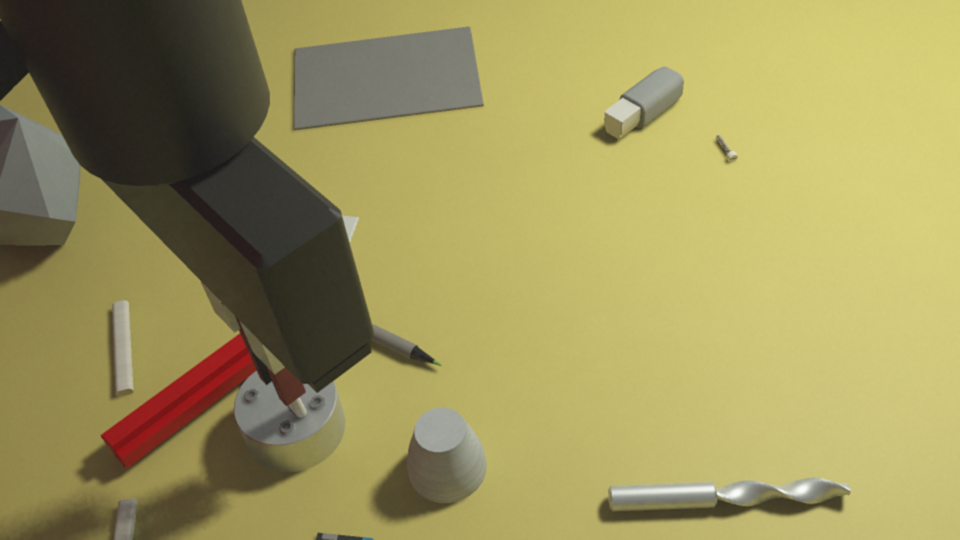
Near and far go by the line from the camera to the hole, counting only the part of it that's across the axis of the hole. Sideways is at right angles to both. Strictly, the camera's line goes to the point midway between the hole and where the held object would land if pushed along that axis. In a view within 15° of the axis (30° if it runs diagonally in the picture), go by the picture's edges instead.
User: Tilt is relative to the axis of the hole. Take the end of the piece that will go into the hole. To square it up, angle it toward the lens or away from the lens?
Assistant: Toward the lens
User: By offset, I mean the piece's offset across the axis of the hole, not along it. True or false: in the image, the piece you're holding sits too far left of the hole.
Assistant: False
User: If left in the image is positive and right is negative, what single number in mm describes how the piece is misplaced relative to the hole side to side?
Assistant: -1.1 mm
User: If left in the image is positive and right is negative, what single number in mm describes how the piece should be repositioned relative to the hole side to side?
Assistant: +1.1 mm
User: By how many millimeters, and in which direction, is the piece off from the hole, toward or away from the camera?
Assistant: 2.9 mm toward the camera
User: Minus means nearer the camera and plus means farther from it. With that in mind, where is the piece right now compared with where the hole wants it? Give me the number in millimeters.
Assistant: -2.9 mm
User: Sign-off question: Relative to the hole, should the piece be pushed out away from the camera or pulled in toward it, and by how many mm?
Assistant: Out away from the camera, 2.9 mm
